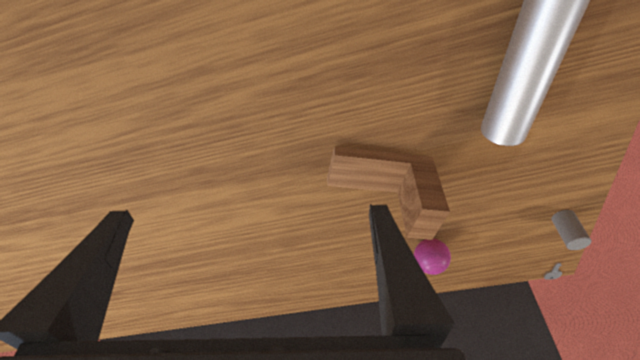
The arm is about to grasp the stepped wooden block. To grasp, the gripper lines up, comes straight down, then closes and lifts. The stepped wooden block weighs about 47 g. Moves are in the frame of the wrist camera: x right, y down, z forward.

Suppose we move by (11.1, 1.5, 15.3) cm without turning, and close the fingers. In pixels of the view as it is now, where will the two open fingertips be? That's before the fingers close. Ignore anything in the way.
(361, 215) and (479, 213)

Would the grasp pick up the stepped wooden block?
Yes.

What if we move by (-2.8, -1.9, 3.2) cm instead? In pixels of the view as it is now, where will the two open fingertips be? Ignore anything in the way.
(108, 170) and (303, 165)

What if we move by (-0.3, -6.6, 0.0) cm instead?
(123, 52) and (361, 46)
